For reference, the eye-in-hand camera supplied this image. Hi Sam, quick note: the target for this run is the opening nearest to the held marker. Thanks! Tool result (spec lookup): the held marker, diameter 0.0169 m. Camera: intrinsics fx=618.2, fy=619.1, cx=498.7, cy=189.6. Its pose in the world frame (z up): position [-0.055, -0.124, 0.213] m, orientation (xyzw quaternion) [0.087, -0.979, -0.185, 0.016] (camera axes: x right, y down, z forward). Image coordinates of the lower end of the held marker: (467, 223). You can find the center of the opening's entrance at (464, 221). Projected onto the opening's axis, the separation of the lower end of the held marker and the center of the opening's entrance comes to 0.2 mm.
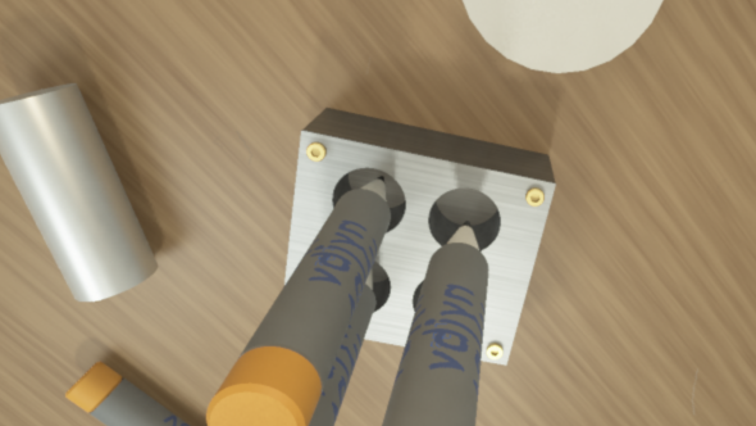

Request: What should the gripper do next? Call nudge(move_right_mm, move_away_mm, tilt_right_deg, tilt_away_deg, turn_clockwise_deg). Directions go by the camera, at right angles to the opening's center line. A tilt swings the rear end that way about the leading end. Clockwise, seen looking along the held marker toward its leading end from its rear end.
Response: nudge(-0.9, -0.2, 2, 1, 0)
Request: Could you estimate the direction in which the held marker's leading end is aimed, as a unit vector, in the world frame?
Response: [-0.03, 0.01, -1.00]
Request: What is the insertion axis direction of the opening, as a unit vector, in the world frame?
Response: [0.00, 0.00, -1.00]
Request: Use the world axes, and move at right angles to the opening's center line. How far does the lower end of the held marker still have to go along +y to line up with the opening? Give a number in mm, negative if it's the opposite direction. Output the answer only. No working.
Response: -0.2
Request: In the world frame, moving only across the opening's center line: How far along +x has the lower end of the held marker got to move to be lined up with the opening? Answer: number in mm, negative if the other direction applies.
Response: 0.9
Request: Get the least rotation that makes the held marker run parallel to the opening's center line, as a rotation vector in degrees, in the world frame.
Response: [-1, -2, 0]
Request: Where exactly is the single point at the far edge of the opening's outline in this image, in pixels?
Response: (460, 254)
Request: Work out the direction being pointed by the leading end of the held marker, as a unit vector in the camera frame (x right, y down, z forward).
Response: [0.03, -0.35, 0.94]
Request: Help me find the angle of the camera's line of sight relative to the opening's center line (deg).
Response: 24.6 deg
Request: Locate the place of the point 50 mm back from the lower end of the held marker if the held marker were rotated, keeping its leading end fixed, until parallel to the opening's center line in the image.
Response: (457, 306)
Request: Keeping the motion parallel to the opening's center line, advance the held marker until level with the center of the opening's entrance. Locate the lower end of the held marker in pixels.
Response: (467, 222)
